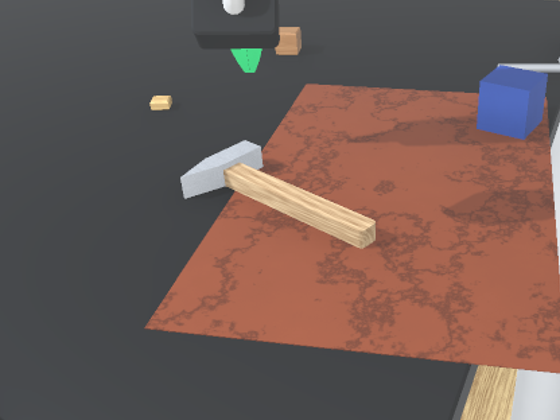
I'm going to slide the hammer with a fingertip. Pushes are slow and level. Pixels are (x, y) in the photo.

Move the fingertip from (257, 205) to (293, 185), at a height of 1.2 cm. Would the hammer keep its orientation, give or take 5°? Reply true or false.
false

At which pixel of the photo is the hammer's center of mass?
(234, 170)

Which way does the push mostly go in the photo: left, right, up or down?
right
